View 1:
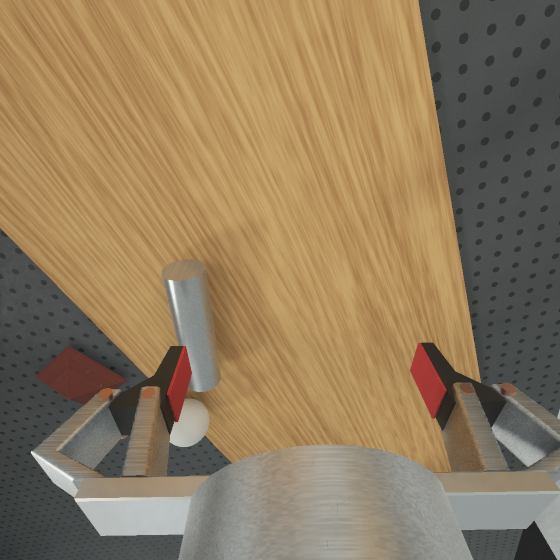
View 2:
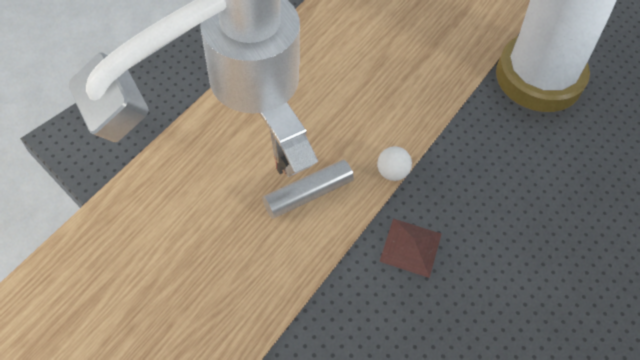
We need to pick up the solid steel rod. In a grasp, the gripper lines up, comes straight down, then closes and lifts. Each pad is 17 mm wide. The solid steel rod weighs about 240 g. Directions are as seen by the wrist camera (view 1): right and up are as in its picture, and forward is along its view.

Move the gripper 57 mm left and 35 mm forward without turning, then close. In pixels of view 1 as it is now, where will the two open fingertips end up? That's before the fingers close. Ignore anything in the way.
(103, 344) and (283, 341)

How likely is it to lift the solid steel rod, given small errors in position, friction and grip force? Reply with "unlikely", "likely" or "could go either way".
unlikely
